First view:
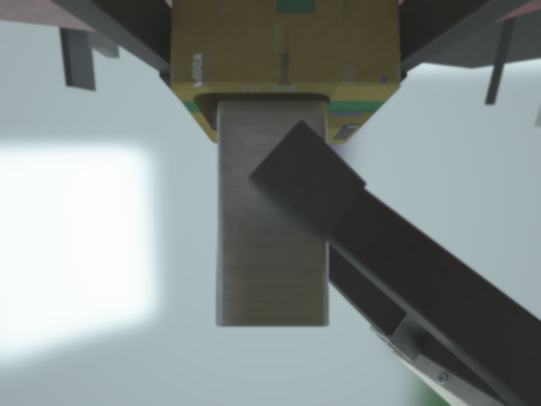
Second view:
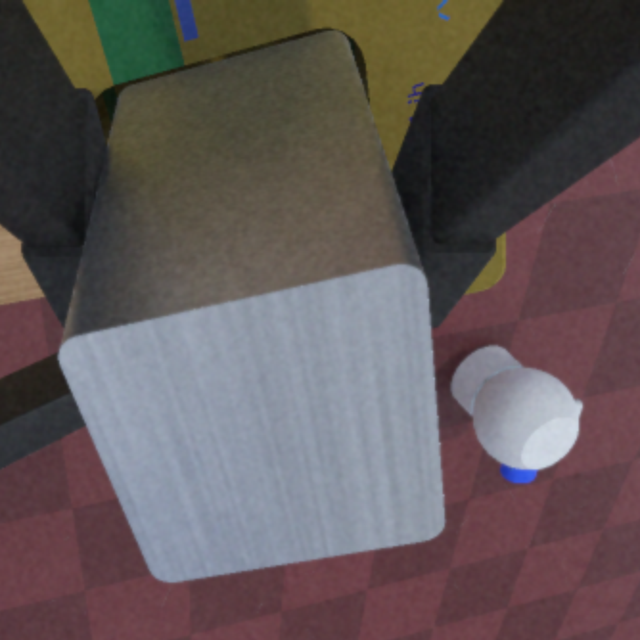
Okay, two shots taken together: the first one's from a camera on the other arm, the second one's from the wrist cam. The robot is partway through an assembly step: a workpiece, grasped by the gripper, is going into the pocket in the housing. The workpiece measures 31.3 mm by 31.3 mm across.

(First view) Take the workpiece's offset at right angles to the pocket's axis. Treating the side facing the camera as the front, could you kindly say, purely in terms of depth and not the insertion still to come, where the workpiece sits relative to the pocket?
Behind it
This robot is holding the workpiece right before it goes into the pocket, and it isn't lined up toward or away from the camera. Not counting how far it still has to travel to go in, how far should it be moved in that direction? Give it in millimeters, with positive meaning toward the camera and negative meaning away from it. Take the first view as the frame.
+1.7 mm
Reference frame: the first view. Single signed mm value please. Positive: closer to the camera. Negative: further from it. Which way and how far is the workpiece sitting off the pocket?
-1.7
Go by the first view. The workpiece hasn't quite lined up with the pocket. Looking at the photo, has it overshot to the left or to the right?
It has overshot to the right.
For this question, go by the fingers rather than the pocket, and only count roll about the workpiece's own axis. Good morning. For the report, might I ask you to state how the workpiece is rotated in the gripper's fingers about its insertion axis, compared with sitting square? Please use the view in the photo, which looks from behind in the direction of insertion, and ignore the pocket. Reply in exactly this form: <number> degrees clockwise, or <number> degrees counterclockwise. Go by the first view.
13.3 degrees counterclockwise
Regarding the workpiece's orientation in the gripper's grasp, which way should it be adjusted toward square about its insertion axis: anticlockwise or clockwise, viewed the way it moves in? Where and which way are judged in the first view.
Clockwise
